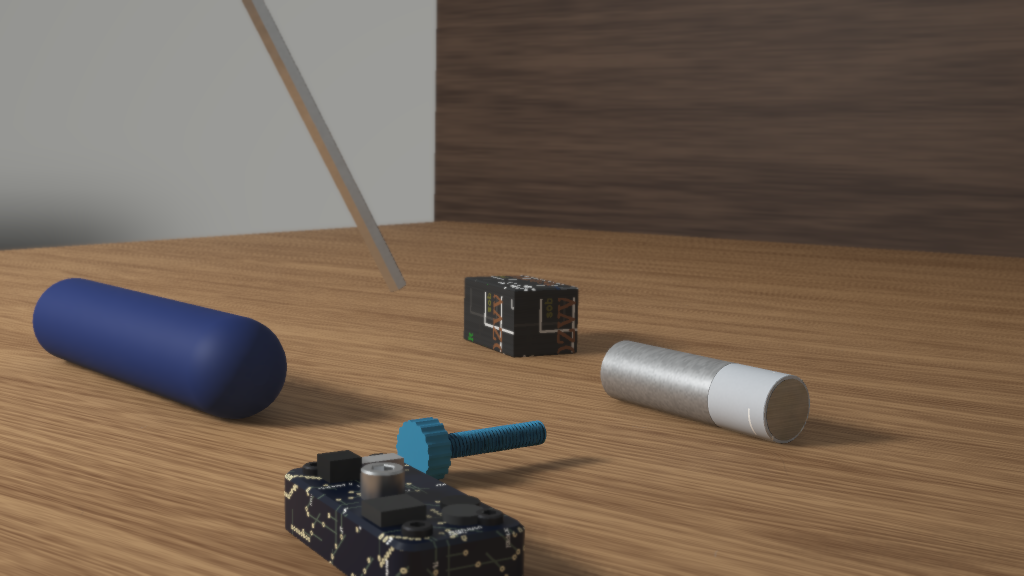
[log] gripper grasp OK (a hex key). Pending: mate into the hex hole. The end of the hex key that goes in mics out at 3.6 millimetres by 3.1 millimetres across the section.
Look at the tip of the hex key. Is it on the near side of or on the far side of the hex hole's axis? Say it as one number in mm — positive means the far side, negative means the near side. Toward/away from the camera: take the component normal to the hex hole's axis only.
3.1
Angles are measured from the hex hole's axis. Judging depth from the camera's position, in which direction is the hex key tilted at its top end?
Toward the camera's position
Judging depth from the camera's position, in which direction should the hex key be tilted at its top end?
Away from the camera's position
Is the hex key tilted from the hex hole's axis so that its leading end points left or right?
right
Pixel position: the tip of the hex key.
(398, 287)
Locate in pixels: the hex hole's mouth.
(383, 467)
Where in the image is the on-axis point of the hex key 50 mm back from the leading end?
(269, 34)
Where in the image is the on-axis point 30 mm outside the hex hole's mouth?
(384, 304)
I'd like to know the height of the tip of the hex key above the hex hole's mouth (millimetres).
32.7 mm
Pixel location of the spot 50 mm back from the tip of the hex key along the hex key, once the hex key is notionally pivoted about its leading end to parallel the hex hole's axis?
(401, 7)
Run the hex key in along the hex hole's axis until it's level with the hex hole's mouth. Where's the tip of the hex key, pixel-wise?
(397, 463)
